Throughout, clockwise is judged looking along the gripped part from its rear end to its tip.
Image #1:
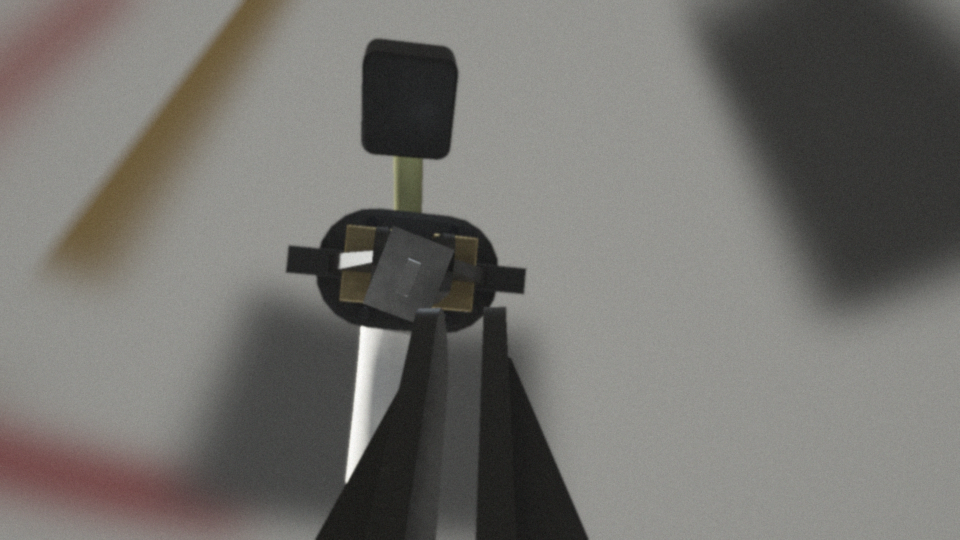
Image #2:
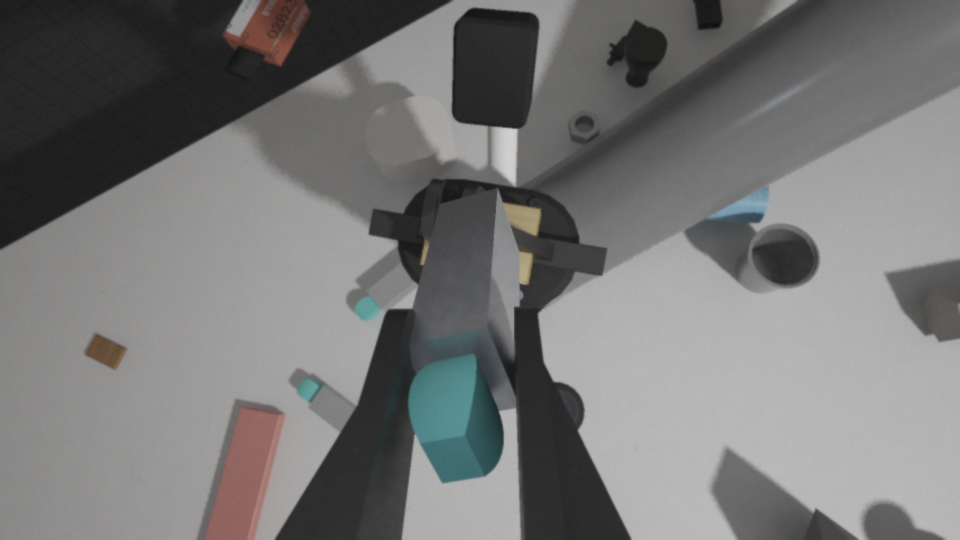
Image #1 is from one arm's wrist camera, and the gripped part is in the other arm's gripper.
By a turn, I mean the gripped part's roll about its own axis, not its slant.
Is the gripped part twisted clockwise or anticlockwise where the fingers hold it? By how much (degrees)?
anticlockwise, 16°
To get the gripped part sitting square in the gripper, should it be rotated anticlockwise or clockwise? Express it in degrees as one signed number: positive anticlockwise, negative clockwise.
-16
